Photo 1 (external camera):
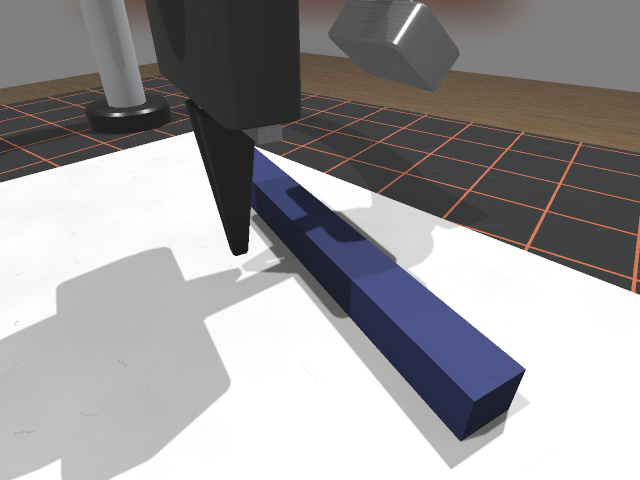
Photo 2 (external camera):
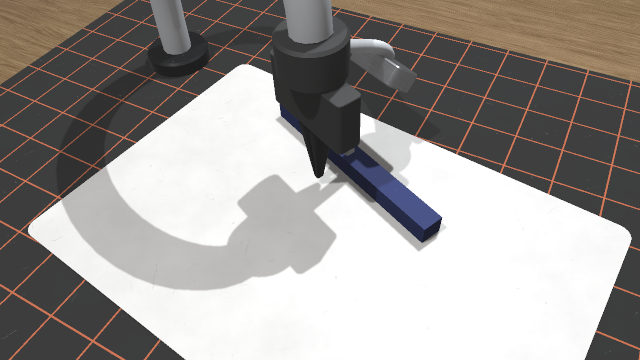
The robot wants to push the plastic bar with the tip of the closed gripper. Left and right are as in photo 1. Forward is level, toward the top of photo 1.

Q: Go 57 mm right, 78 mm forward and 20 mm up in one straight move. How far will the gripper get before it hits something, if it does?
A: About 31 mm
